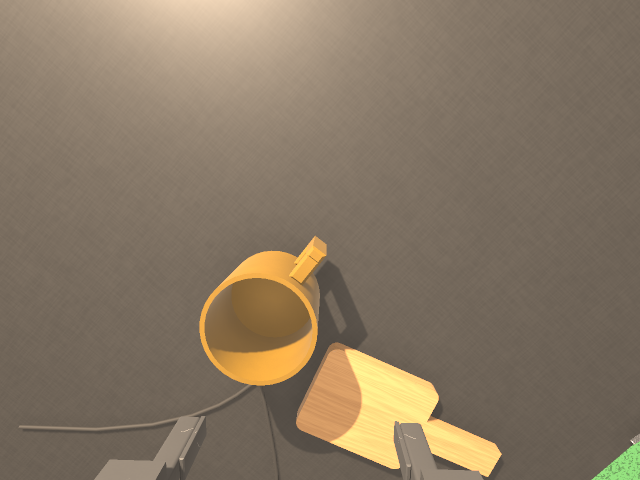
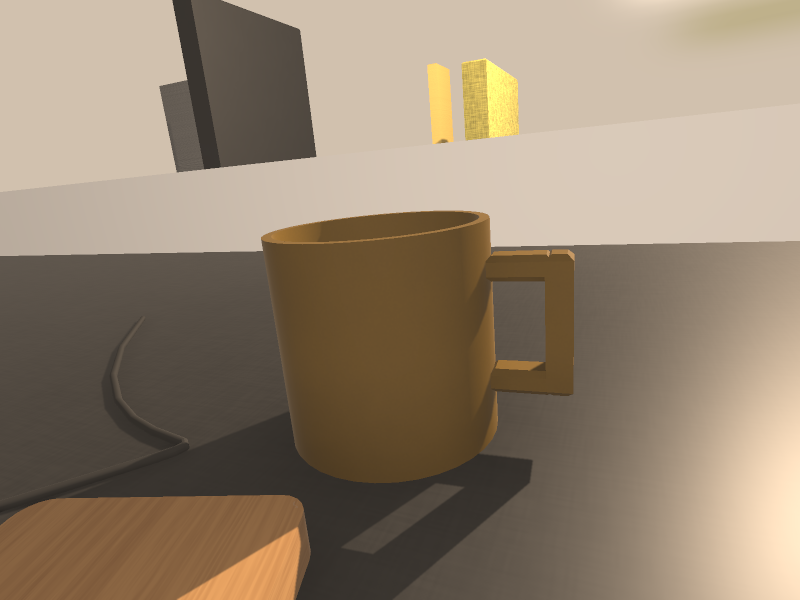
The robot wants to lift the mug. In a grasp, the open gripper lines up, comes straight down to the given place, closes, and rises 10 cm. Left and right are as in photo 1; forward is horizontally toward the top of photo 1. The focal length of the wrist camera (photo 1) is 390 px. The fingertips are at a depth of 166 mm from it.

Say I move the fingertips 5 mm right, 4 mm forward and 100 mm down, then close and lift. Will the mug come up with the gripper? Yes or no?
No

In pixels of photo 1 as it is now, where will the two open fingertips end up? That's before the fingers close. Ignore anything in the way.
[258, 327] and [376, 330]

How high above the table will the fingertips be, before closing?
85 mm
